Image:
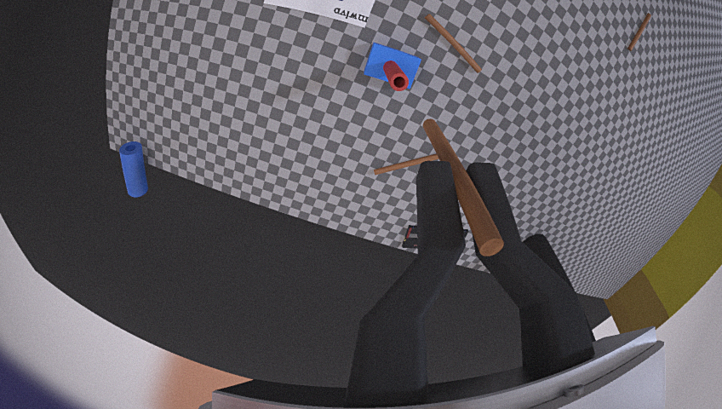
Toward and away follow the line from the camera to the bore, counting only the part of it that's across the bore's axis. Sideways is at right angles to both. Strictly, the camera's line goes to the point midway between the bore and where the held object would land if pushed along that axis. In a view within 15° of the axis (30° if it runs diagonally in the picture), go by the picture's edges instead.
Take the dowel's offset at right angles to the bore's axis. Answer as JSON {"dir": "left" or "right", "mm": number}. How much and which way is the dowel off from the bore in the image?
{"dir": "right", "mm": 2.2}

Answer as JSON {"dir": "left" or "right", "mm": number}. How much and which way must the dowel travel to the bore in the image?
{"dir": "left", "mm": 2.2}

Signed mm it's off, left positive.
-2.2 mm

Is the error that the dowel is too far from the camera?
Yes

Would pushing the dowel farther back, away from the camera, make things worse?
Yes
